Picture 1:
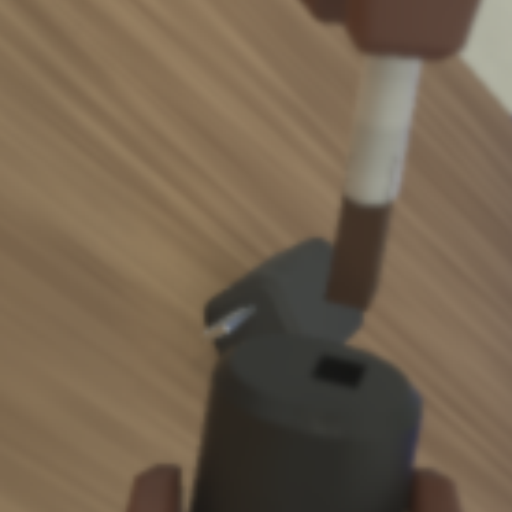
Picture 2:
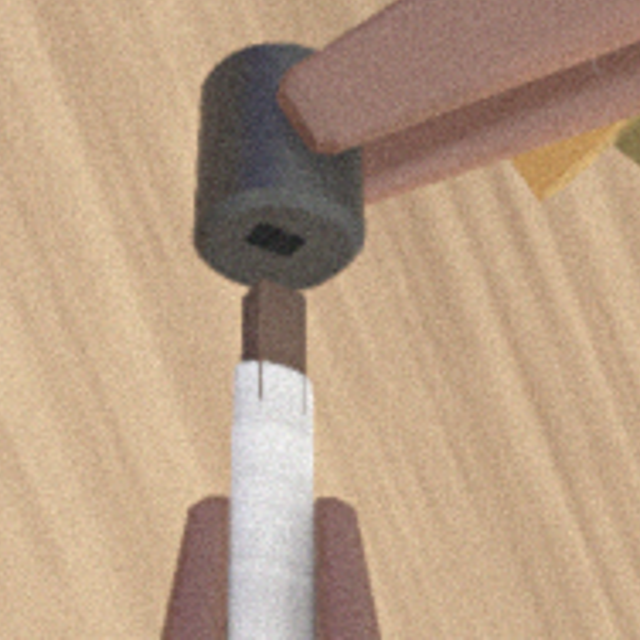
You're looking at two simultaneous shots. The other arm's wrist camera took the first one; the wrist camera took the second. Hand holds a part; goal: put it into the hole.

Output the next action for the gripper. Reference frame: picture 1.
It's lined up and straight, so guide it straight in.
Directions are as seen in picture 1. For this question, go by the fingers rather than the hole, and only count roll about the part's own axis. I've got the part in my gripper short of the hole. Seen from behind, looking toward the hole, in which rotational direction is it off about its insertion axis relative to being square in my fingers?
Clockwise
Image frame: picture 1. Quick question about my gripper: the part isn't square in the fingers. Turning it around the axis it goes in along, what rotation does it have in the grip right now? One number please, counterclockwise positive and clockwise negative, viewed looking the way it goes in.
-31°
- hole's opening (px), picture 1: (339, 371)
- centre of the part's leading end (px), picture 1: (351, 296)
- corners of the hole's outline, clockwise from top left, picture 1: (322, 353), (368, 364), (357, 389), (309, 377)
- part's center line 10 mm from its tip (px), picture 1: (377, 145)
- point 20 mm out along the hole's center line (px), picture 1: (391, 68)
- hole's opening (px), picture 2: (275, 240)
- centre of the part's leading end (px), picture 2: (273, 295)
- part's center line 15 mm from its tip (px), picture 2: (272, 479)
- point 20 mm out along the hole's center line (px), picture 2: (272, 479)
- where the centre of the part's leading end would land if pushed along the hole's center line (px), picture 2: (274, 240)
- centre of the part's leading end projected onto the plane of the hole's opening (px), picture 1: (338, 370)
